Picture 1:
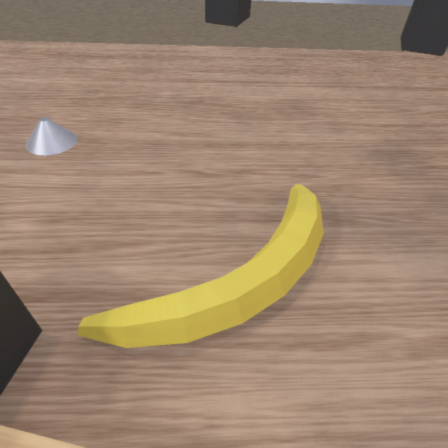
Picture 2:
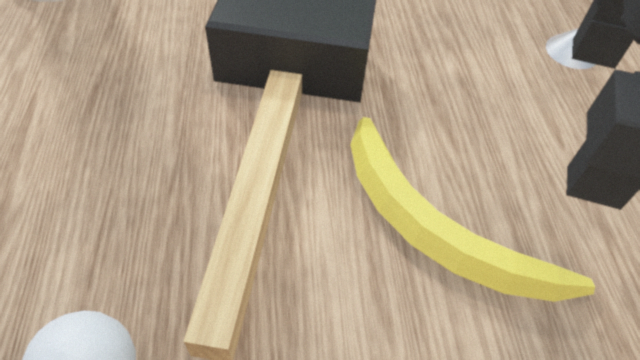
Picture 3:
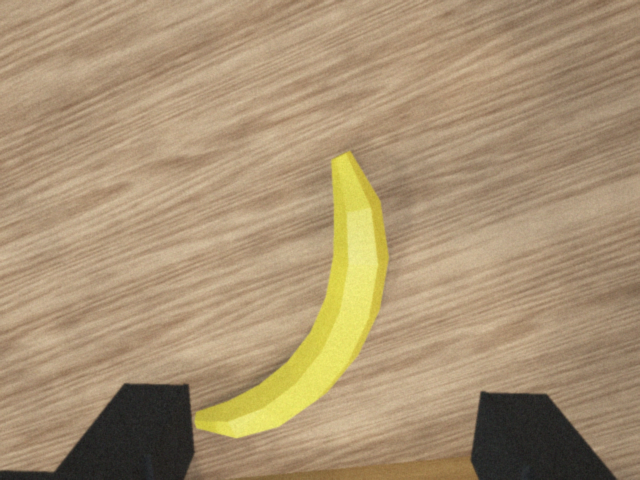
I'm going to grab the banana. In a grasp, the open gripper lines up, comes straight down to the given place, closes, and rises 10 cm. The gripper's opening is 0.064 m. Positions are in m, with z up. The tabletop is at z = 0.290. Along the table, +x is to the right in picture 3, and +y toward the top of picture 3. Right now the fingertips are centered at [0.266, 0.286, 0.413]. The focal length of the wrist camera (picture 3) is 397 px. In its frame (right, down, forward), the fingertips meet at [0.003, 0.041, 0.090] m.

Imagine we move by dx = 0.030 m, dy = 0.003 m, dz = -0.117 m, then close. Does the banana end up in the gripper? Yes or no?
Yes

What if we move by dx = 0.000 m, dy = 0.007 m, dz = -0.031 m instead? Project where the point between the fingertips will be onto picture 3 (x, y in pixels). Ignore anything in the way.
[331, 327]

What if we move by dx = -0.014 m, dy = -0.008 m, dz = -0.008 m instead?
[278, 428]

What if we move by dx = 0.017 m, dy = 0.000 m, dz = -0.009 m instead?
[400, 396]

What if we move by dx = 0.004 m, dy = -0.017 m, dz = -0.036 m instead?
[342, 387]

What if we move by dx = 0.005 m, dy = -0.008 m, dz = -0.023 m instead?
[348, 390]

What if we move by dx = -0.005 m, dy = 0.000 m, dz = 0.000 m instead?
[312, 422]

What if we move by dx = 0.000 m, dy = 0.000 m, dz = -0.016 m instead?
[332, 378]

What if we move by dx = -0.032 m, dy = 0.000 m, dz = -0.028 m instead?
[222, 352]
